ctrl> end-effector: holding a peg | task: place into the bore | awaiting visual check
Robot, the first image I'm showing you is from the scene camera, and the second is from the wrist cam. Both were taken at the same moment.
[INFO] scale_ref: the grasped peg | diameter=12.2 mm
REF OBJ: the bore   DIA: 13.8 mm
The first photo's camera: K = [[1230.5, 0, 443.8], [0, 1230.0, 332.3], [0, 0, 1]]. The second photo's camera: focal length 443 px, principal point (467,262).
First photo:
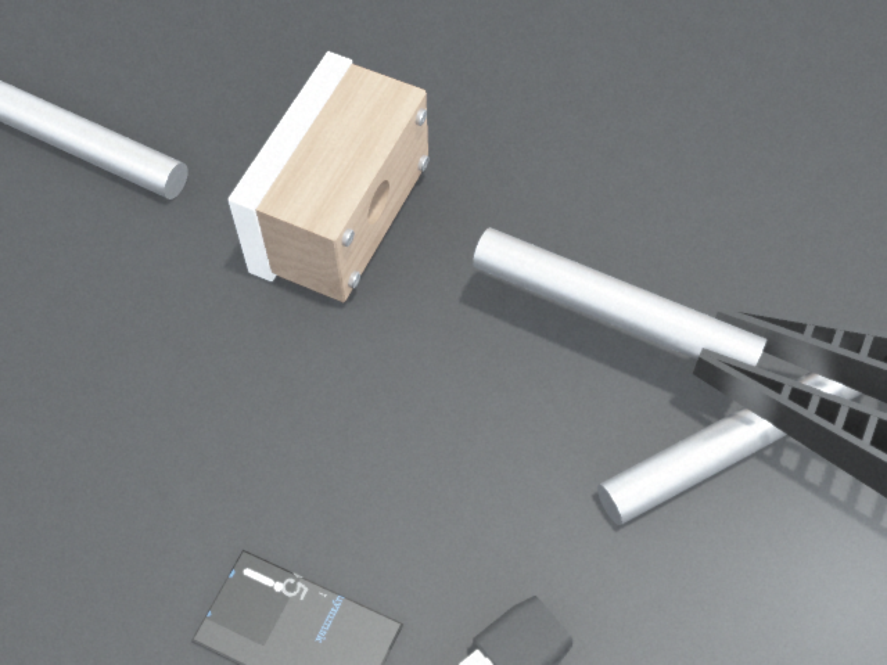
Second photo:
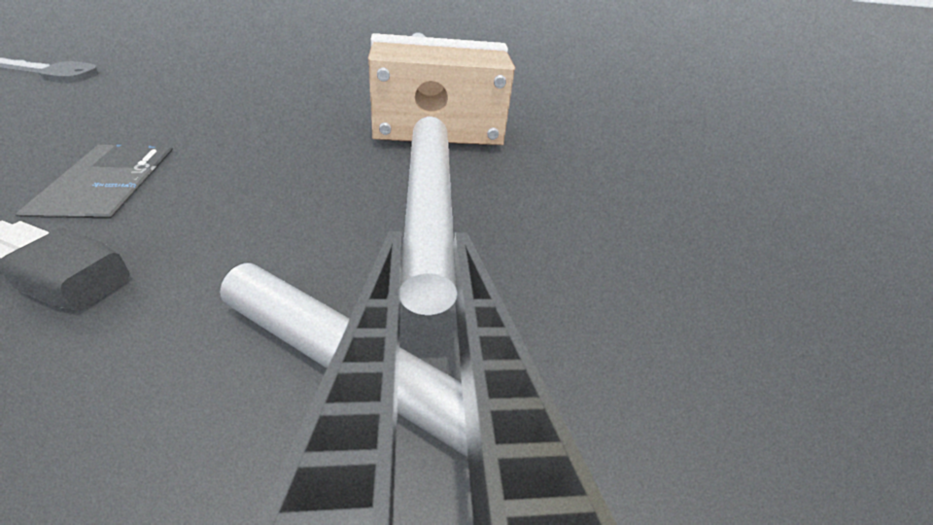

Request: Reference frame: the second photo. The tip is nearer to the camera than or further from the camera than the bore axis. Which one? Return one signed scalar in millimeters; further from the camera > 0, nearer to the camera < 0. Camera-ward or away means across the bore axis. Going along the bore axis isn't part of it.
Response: +0.4
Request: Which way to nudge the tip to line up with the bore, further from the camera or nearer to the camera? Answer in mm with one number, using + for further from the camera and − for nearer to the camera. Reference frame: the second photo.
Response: -0.4
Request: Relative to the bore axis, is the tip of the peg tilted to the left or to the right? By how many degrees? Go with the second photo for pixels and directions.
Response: 2° right
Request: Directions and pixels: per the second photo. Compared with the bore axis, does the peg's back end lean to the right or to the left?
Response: Left
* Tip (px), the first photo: (482,247)
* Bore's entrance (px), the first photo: (378,202)
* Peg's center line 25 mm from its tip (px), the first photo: (562,280)
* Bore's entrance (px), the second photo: (431,97)
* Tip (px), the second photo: (430,133)
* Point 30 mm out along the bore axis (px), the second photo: (433,128)
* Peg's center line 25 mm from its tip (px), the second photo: (429,167)
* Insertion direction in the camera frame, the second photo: [-0.09, -0.65, 0.76]
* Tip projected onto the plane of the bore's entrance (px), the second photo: (428,98)
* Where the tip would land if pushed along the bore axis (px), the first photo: (376,206)
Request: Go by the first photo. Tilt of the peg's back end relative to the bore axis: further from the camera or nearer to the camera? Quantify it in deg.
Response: 1° nearer
